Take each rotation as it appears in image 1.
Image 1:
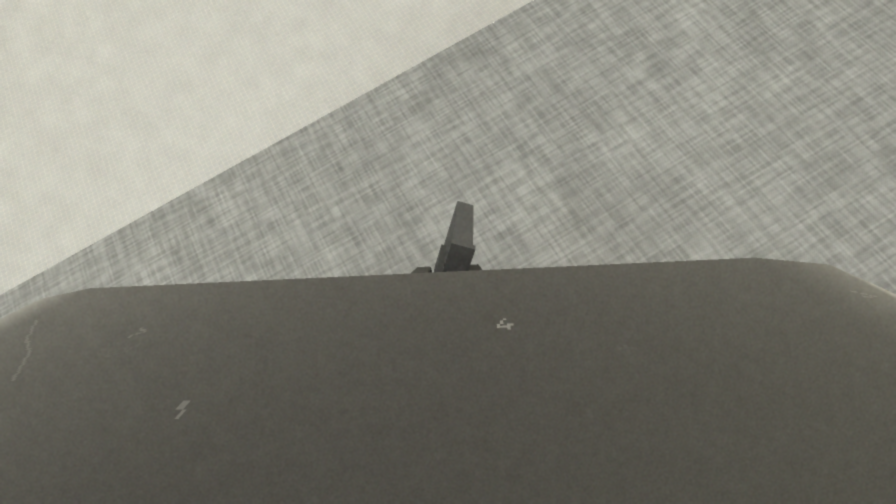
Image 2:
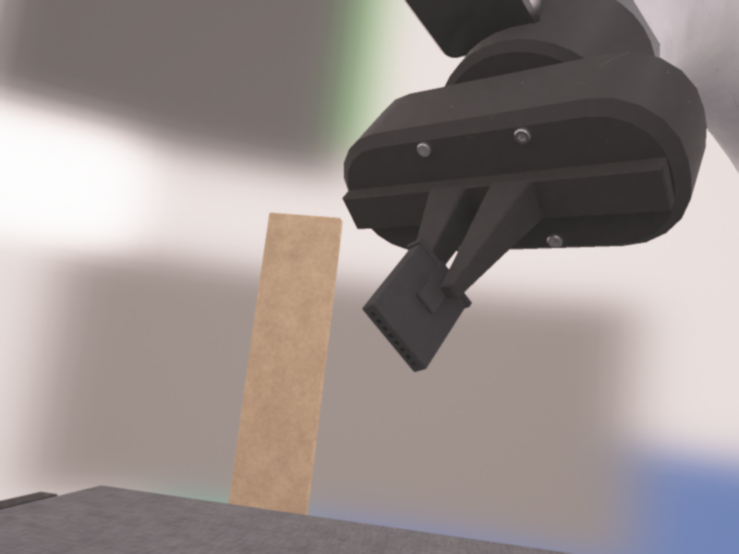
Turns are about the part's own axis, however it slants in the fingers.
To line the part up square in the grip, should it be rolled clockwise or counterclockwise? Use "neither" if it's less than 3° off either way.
Counterclockwise
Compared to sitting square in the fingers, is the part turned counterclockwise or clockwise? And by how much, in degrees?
Clockwise, 21°
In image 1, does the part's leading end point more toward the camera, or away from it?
Away
